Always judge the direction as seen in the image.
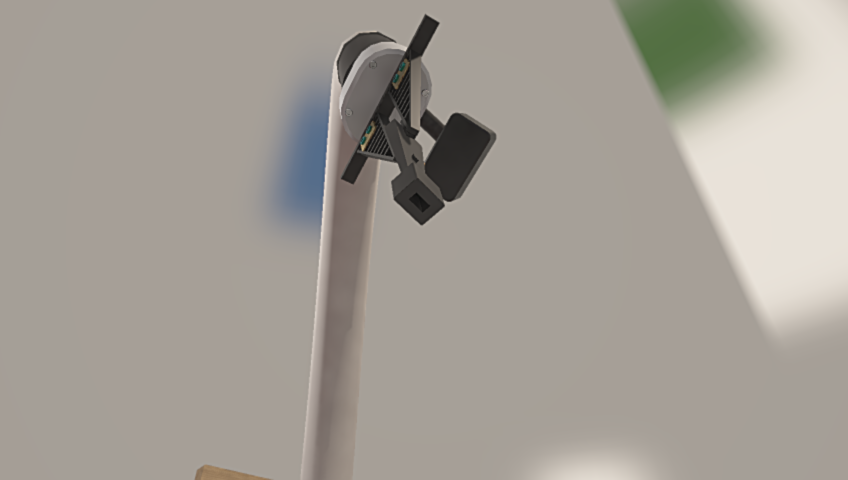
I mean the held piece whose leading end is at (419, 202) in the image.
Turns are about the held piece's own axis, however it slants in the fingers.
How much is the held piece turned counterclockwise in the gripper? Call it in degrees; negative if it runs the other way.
-18

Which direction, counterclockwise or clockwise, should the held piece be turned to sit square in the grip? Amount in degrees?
counterclockwise, 18°
